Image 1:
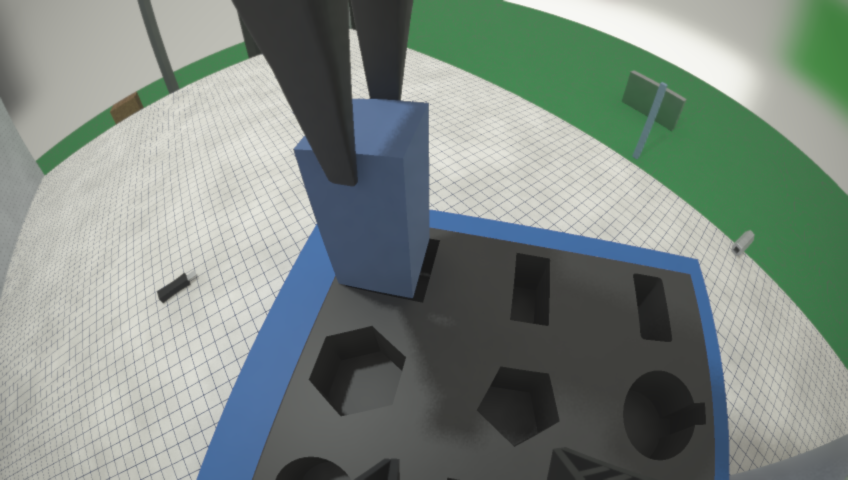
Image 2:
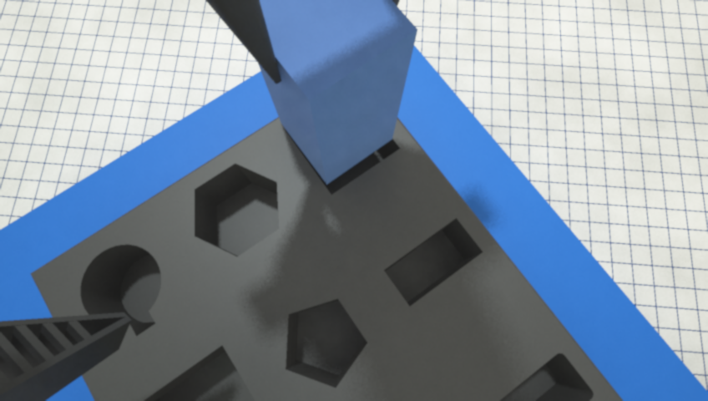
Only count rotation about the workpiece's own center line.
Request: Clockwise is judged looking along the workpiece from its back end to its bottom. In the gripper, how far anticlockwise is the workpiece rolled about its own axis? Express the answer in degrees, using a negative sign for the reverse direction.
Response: 3

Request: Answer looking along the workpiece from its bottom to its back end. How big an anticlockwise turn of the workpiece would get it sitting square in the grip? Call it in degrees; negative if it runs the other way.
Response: 3
